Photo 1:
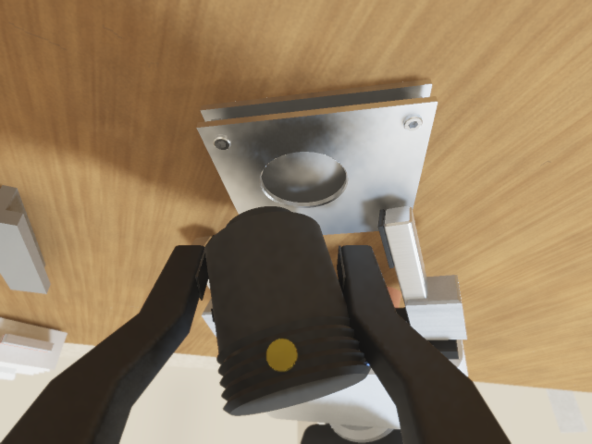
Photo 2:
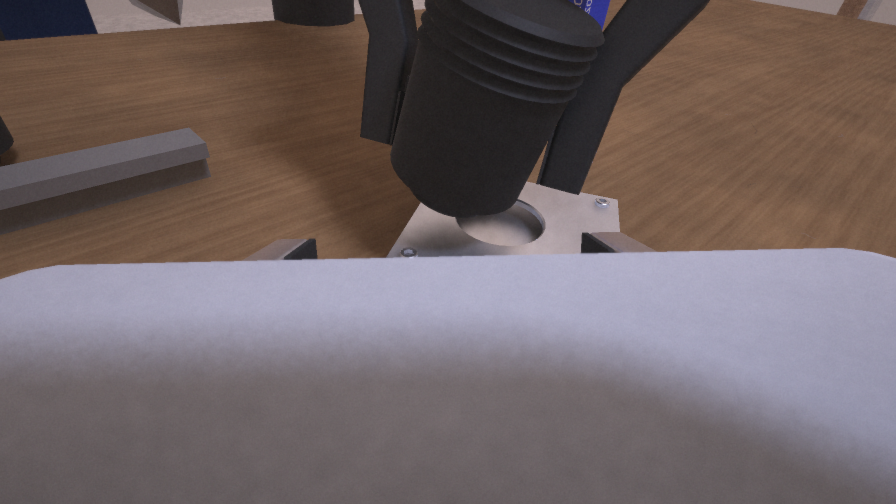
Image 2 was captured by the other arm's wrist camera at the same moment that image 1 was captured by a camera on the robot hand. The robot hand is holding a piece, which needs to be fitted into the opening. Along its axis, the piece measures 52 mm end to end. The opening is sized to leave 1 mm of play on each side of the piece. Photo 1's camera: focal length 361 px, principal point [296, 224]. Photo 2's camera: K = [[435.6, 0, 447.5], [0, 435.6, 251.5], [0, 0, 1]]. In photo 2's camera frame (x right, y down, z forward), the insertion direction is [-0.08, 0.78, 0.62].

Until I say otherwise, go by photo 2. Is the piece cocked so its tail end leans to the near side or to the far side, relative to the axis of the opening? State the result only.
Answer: Near side
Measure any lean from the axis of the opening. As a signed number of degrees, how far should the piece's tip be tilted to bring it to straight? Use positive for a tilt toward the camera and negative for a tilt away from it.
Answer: +4°
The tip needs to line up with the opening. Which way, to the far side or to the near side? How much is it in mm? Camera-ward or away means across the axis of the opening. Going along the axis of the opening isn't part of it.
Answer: Far side, 5.8 mm
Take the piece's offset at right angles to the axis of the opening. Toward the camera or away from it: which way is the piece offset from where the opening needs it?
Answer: Toward
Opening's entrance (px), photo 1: [303, 182]
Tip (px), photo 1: [261, 228]
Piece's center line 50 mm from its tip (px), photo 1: [298, 386]
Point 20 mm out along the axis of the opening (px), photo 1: [304, 235]
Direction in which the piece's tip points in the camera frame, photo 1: [-0.24, -0.82, 0.52]
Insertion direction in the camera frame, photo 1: [0.00, -0.84, 0.54]
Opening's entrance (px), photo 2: [500, 218]
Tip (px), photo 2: [449, 189]
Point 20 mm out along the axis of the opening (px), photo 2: [510, 160]
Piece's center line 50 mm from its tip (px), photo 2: [519, 6]
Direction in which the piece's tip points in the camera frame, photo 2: [-0.30, 0.68, 0.67]
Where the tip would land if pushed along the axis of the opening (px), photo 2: [446, 221]
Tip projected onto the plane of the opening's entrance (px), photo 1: [262, 201]
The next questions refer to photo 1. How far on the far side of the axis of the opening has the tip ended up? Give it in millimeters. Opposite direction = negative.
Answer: 10.8
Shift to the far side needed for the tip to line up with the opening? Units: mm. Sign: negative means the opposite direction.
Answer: -10.8
